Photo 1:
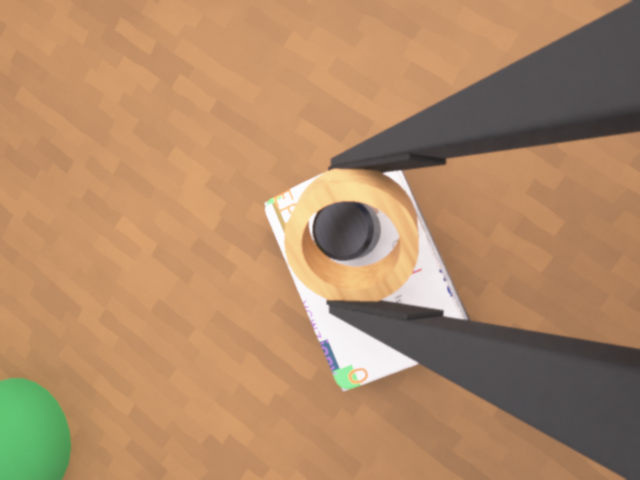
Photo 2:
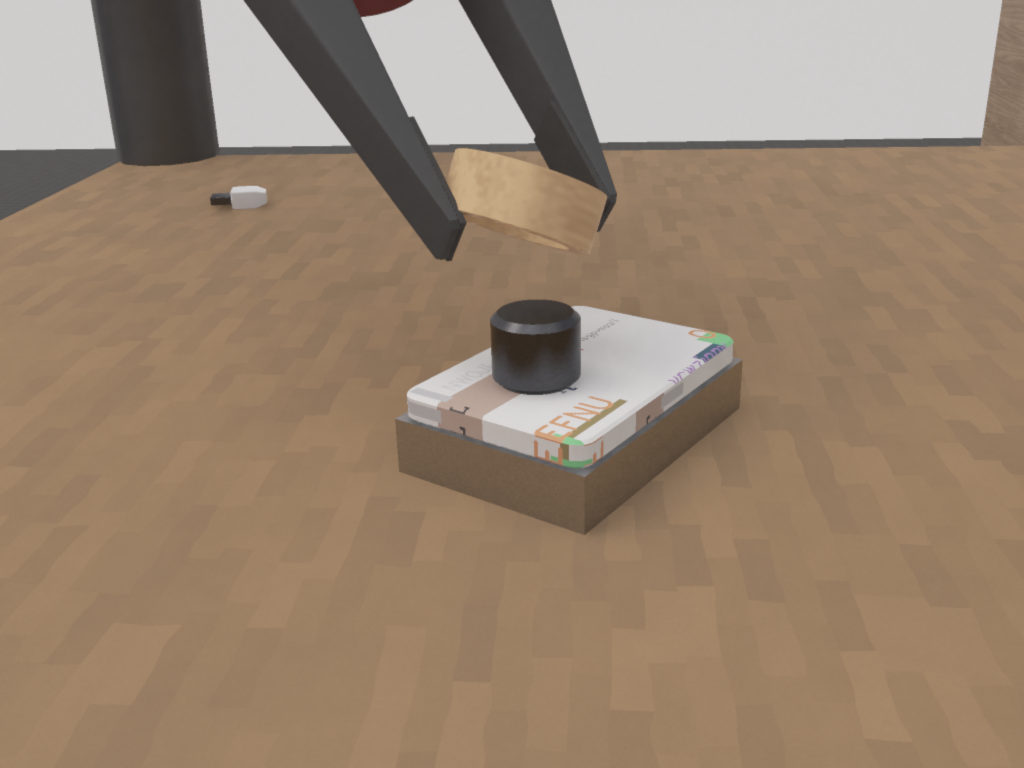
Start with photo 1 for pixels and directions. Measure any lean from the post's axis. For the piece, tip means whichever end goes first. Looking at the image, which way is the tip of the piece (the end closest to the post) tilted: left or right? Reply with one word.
left

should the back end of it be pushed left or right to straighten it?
left

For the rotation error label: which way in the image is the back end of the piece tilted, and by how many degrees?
Right, 6°

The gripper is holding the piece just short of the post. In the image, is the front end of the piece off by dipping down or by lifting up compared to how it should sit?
up

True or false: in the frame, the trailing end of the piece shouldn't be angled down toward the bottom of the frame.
True

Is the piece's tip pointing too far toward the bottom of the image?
No

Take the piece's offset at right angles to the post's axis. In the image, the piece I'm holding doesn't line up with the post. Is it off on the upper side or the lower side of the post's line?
upper

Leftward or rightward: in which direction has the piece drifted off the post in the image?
Rightward
